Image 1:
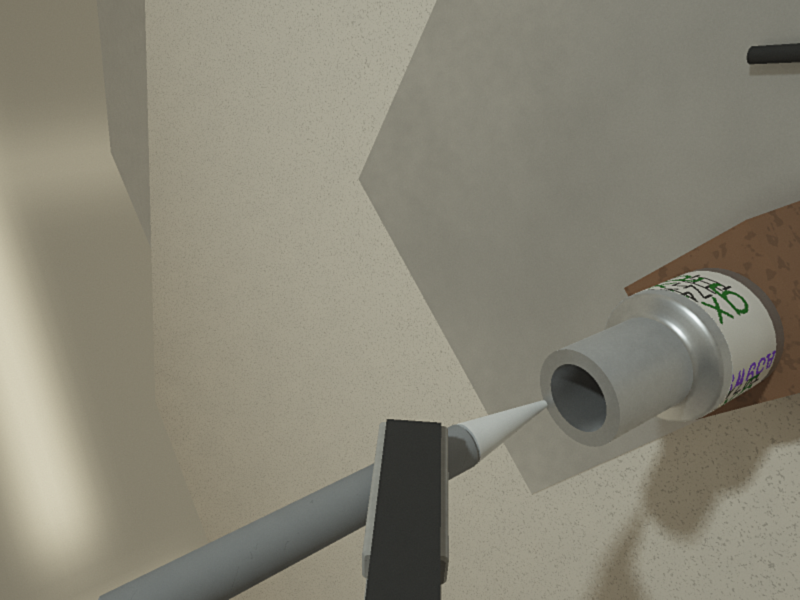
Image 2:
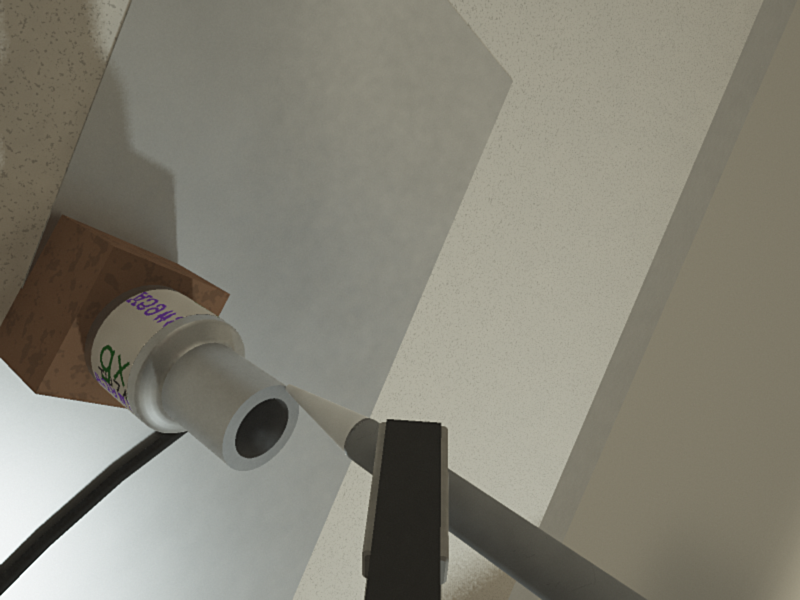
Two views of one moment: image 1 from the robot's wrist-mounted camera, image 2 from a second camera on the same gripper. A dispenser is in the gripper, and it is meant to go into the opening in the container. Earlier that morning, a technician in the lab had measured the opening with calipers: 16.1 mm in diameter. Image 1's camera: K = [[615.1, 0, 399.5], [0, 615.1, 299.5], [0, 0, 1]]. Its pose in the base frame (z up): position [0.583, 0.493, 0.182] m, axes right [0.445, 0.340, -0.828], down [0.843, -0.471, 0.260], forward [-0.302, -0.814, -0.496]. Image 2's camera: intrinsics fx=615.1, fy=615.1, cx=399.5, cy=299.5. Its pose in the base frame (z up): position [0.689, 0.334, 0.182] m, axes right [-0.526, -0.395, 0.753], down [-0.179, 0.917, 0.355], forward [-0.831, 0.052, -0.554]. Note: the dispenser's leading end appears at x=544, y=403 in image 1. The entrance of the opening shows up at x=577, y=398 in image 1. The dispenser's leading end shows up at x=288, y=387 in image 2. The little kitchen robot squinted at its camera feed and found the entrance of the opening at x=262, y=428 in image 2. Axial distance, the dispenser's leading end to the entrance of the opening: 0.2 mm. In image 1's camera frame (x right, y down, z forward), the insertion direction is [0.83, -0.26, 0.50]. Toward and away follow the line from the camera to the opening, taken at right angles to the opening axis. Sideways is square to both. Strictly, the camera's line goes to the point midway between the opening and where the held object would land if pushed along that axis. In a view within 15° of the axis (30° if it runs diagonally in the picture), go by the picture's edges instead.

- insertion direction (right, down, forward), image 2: [-0.75, -0.36, 0.55]
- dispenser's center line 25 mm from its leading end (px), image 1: x=465, y=444
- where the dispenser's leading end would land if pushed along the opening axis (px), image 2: x=288, y=387
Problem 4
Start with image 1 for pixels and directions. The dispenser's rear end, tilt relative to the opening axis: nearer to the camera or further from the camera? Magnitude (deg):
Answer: nearer, 1 deg
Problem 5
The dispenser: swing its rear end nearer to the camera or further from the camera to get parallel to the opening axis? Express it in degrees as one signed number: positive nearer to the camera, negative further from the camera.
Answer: -1
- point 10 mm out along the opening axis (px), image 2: x=289, y=448
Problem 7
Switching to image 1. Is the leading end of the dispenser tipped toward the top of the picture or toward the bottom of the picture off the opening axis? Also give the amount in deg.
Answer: up, 1 deg
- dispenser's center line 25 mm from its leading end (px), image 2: x=360, y=437
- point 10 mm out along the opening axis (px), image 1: x=545, y=413
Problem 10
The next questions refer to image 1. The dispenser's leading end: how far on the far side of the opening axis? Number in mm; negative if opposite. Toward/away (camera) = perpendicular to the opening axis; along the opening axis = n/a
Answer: 11
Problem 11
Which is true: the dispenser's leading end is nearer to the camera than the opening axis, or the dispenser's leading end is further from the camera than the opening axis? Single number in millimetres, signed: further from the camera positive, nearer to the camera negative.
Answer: 11
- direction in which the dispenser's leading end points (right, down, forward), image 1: [0.82, -0.27, 0.51]
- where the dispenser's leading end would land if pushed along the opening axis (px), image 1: x=544, y=403
